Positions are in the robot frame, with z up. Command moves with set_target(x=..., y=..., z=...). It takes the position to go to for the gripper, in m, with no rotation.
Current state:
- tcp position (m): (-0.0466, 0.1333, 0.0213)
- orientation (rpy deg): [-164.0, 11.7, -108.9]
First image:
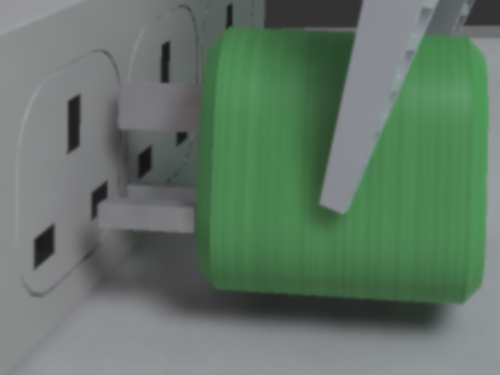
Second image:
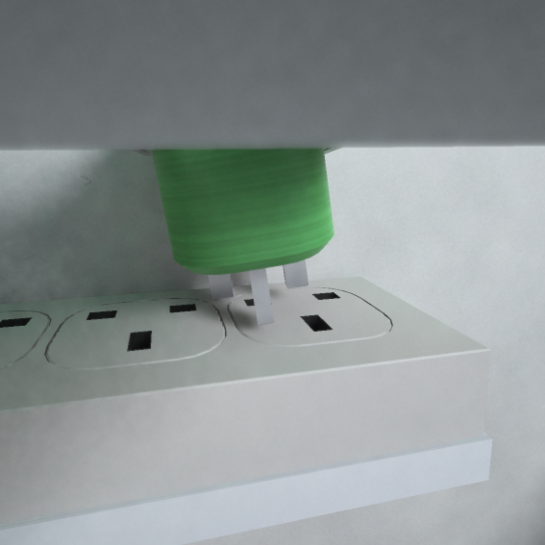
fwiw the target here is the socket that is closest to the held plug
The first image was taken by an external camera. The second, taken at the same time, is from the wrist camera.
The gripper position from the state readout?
(-0.0466, 0.1333, 0.0213)
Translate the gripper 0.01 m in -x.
set_target(x=-0.0566, y=0.1333, z=0.0213)
